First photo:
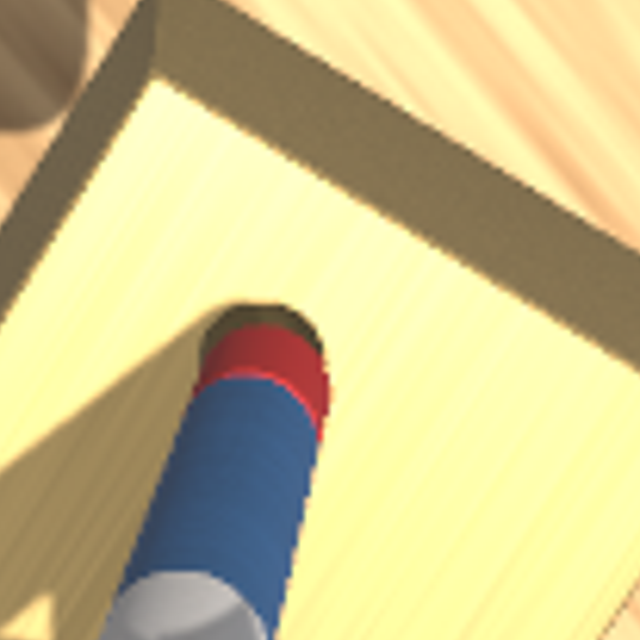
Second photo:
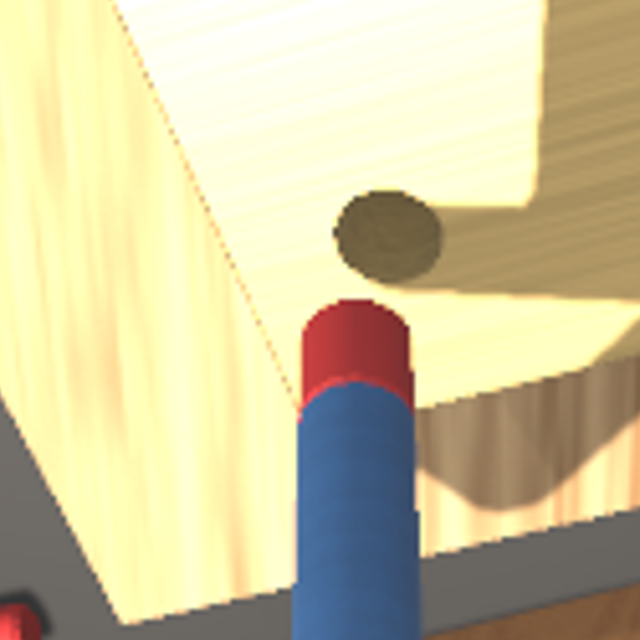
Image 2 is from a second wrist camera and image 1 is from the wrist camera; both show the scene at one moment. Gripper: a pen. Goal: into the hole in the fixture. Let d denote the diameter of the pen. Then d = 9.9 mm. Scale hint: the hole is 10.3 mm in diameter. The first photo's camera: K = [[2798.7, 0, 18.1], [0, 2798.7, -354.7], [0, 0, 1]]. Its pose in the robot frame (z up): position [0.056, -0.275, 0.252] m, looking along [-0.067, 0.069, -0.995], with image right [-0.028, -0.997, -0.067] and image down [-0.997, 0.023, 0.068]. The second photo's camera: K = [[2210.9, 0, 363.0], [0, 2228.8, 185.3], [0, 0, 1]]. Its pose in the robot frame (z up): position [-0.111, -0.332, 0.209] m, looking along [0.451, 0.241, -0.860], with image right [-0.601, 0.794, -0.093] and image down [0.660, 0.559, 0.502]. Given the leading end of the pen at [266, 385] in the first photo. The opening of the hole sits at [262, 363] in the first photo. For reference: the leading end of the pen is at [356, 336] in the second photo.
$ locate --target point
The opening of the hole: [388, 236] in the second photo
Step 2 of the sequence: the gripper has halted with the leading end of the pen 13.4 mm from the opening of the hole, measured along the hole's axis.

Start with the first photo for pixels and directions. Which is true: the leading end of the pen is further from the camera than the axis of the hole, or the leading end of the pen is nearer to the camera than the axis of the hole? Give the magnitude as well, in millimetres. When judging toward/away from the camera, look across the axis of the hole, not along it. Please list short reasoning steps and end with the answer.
The first photo: leading end at [266, 385], hole at [262, 363]
The second photo: leading end at [356, 336], hole at [388, 236]
Let g be the gap along the axis, d the offset away from the first photo's camera, and s the offset to the right in the first photo
s ≈ 0.2 mm
In the first photo it looks 1.6 mm out along the axis: 0.31 g + 0.95 d = 1.6
In the second photo it looks 9.1 mm out along the axis: 0.53 g - 0.75 d - 0.39 s = 9.1
Solving: g = 13.5 mm, d = -2.7 mm
Answer: Nearer, 2.7 mm

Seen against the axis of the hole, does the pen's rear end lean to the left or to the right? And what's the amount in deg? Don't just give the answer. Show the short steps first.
Leading end at [266, 385]
30 mm back along its center line: [219, 539]
If it were straight, that would be at [275, 540]
The difference has a component of 56.4 px to the left
At about 15.6 px/mm, that's 56.4 / 15.6 = 3.6 mm
Its rear end leans asin(3.6 / 30) = 7° that way, so its leading end points to the right
Answer: Left, 7 degrees

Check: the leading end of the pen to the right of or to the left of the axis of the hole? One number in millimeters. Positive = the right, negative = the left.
+0.2
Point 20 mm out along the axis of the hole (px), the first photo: [267, 452]
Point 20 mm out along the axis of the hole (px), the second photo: [369, 359]
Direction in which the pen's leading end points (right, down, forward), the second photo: [0.00, -0.56, 0.83]
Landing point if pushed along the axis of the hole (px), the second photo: [370, 255]
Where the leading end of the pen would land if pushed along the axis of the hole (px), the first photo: [262, 329]

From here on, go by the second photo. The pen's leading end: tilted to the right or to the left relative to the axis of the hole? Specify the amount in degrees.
Left, 6 degrees

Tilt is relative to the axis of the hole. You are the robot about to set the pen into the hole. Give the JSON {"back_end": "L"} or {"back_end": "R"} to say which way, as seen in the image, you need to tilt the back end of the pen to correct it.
{"back_end": "L"}

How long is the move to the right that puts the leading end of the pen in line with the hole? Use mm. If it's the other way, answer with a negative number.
+1.4
